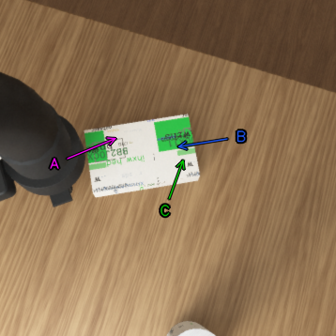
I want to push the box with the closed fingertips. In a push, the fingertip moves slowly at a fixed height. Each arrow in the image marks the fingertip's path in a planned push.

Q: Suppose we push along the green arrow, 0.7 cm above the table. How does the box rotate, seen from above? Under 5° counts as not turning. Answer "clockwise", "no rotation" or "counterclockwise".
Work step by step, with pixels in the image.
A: The push goes from (169, 198) to (182, 160).
In the image, it goes mostly up.
The center of mass is at (141, 155).
The push's line passes right of the center of mass.
Pushing up, right of the center of mass, turns it counterclockwise.
Answer: counterclockwise
